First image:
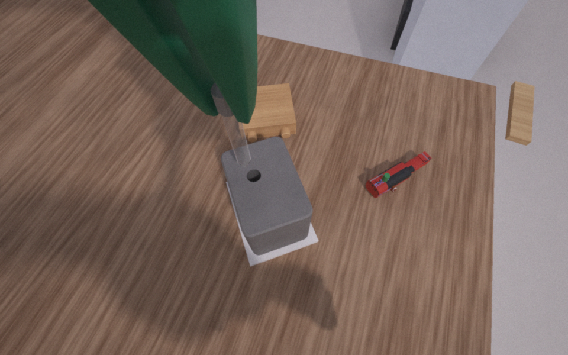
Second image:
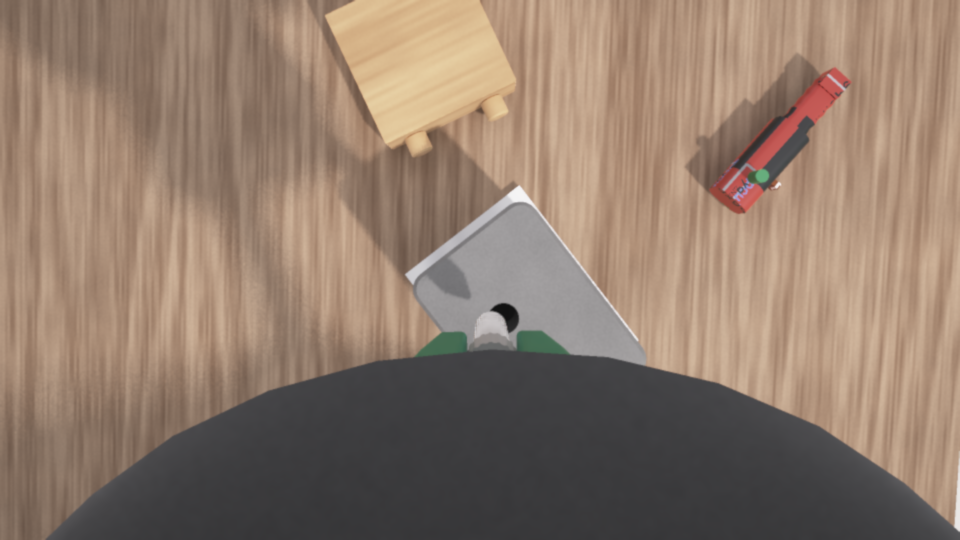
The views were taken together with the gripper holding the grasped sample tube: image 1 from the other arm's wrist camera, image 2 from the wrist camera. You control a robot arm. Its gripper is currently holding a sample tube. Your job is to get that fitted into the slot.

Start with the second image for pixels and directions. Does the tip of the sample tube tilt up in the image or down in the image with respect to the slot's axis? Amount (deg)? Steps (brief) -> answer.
Tip at x=490, y=323
30 mm back along its center line: x=491, y=339
If it were straight, that would be at x=490, y=338
The difference has a component of 1.0 px down in the image
At about 3.96 px/mm, that's 1.0 / 3.96 = 0.3 mm
Its back end leans asin(0.3 / 30) = 1° that way, so its tip points up in the image
=> Up, 1°
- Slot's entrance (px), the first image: x=253, y=175
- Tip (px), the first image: x=245, y=165
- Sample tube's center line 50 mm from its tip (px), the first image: x=230, y=114
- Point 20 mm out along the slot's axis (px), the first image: x=249, y=160
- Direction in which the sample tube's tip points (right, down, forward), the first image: [0.02, 0.45, 0.89]
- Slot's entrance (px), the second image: x=503, y=318
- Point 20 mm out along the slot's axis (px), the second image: x=505, y=327
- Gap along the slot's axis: 11.2 mm
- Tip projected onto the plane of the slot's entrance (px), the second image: x=490, y=318
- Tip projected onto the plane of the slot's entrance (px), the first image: x=248, y=174
